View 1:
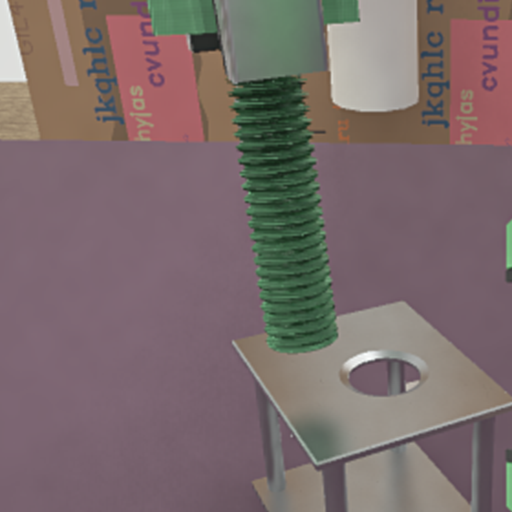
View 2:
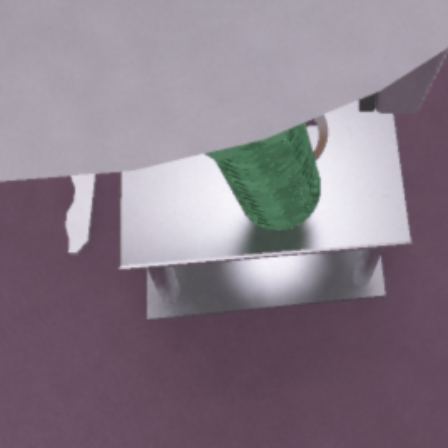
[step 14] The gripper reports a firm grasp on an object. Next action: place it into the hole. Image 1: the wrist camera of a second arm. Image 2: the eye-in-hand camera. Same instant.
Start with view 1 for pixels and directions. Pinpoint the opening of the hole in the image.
[384, 372]

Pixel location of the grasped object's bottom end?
[303, 340]

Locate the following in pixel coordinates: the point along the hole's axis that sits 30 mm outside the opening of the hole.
[379, 254]

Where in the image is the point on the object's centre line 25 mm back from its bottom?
[287, 228]

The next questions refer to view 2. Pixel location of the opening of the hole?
[278, 131]

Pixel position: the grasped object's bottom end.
[281, 192]

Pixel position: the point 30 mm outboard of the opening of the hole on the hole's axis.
[281, 62]

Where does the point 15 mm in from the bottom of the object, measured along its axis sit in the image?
[269, 163]

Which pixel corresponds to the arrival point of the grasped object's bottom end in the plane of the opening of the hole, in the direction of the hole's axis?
[279, 214]

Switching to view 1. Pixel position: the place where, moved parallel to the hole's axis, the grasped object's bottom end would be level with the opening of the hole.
[307, 390]

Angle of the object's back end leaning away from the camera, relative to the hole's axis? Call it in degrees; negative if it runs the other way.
8

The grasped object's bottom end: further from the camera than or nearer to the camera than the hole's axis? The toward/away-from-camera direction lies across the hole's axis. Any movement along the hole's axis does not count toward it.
nearer

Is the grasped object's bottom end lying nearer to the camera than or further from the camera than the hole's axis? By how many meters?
0.0058 m nearer

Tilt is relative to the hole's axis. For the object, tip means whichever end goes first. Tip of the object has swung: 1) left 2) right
2

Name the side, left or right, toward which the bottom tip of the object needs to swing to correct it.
left

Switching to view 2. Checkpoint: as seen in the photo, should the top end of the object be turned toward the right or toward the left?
right

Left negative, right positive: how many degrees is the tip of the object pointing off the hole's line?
9°
